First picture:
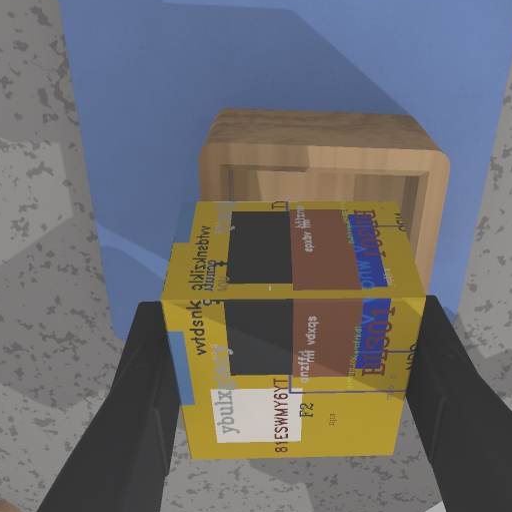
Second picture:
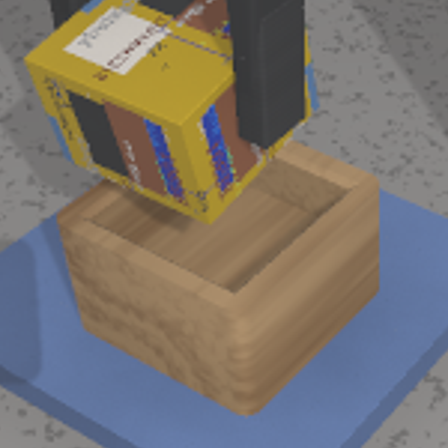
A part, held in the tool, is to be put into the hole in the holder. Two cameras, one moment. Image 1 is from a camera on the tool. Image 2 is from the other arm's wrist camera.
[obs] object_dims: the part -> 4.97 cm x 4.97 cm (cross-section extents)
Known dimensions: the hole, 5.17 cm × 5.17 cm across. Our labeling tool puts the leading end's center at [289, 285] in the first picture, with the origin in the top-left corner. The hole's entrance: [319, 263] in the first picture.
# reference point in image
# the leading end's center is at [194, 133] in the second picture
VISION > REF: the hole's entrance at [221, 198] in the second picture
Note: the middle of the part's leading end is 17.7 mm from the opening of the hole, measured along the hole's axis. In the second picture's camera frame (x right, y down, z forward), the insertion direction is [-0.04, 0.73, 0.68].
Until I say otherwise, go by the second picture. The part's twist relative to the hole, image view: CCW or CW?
CCW
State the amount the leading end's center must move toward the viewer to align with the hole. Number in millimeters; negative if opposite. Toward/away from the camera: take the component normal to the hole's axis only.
+8
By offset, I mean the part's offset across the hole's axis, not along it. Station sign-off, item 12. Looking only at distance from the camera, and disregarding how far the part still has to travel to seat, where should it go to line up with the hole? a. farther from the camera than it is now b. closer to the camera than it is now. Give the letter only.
b
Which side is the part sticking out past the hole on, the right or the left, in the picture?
left
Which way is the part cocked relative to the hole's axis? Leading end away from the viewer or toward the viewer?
Away
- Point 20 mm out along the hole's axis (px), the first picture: [324, 297]
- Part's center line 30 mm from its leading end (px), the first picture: [292, 367]
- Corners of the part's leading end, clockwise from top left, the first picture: [182, 200], [395, 200], [373, 352], [203, 354]
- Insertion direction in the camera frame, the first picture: [-0.04, -0.55, 0.83]
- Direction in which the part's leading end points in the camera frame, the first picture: [-0.05, -0.68, 0.73]
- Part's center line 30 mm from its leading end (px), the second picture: [170, 50]
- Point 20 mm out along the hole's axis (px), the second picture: [214, 141]
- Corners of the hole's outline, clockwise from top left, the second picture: [87, 214], [210, 123], [349, 184], [233, 286]
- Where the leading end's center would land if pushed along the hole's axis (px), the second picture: [201, 184]
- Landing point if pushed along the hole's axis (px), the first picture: [288, 256]
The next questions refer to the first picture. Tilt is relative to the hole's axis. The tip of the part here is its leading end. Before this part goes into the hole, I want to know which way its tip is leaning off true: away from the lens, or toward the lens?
Toward the lens
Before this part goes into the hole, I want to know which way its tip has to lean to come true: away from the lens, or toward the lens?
Away from the lens
